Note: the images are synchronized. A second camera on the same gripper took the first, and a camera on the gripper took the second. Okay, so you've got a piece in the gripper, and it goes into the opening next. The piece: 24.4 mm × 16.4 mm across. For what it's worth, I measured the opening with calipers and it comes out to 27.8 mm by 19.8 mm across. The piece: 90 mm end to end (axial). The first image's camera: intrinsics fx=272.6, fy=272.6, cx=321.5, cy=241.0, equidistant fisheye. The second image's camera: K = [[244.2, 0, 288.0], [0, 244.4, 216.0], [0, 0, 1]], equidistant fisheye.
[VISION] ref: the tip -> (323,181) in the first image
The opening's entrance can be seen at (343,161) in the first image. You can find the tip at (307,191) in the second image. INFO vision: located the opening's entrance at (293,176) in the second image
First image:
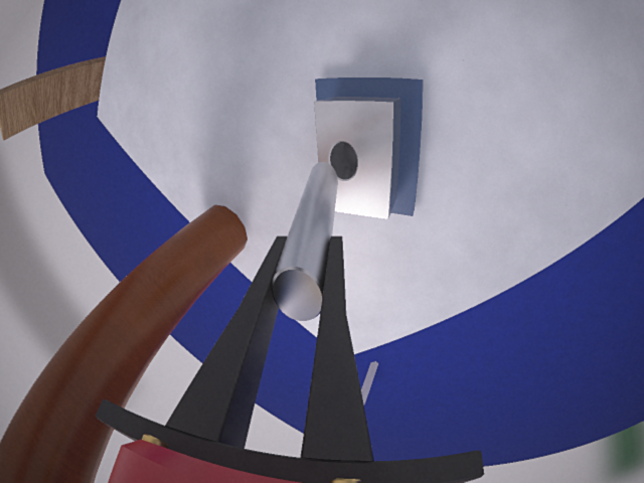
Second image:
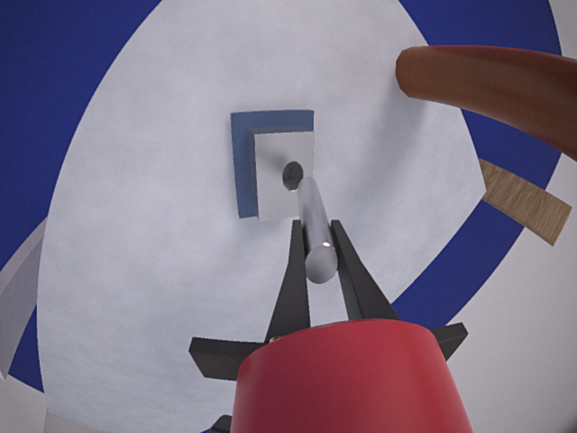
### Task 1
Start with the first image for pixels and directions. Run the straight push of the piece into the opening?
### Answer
No. Swing the piece's tail end 17 degrees left, pivoting on its tip. Then guide it straight in.
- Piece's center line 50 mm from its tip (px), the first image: (313,227)
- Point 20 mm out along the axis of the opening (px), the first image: (333,170)
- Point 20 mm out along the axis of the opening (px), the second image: (300,184)
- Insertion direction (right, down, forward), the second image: [-0.29, -0.47, 0.83]
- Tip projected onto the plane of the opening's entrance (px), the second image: (293,175)
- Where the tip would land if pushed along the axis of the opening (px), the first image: (343,162)
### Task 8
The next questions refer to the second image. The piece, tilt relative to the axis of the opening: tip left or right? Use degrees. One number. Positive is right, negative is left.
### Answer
17
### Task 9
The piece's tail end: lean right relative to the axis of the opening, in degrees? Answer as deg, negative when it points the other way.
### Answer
-17
